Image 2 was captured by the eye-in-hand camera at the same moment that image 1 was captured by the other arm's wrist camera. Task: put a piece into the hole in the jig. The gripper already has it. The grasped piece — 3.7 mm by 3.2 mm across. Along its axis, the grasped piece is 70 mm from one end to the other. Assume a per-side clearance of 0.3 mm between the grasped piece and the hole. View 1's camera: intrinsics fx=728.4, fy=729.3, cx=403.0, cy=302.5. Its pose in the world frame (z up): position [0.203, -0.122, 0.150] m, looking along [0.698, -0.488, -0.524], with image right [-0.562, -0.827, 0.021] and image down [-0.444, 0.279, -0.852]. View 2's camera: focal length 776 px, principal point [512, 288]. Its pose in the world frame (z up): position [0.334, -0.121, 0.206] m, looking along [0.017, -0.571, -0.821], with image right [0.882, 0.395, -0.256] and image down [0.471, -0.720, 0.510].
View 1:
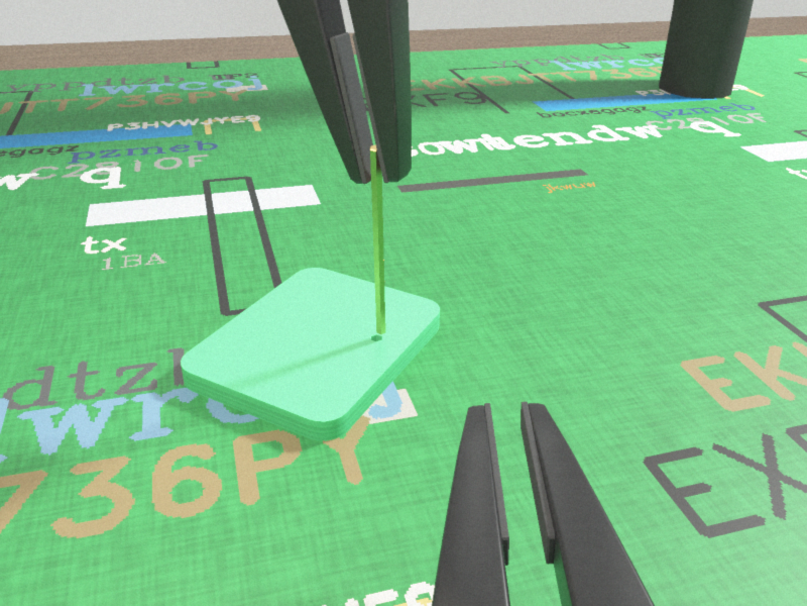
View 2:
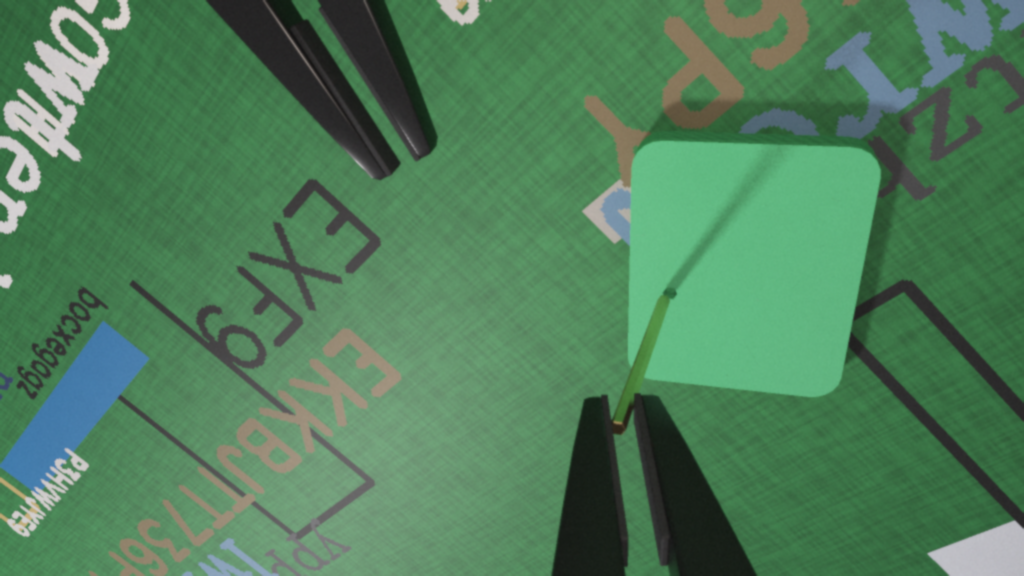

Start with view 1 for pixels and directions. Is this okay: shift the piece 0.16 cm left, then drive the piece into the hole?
No. Swing the piece's rear end 9° away from the camera, pivoting on its leading end. Then make that move, and slide it straight in.
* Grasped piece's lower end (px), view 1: [381, 331]
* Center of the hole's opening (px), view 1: [376, 337]
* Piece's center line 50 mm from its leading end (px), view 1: [377, 208]
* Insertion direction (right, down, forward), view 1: [-0.02, 0.85, 0.52]
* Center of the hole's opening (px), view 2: [669, 293]
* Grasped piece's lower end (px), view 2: [663, 299]
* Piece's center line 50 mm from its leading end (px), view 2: [634, 382]
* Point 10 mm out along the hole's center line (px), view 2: [666, 311]
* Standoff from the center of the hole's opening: 0.27 cm
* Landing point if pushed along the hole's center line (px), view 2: [664, 295]
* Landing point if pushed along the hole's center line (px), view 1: [381, 338]

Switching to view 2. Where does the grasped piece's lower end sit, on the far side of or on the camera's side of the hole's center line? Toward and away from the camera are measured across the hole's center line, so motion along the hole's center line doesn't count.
Far side

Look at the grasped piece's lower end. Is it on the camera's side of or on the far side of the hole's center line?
Far side
